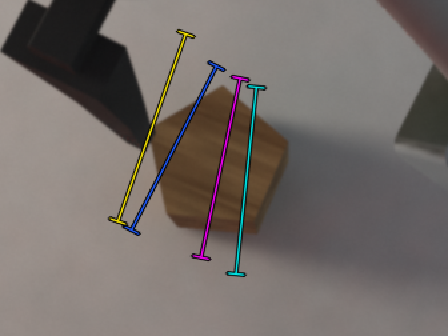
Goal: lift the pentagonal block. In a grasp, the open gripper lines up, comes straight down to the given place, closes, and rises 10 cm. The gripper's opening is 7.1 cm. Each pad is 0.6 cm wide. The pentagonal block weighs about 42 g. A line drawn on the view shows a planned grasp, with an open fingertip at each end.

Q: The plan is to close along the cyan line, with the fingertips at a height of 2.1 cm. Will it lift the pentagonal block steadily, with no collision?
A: Yes.
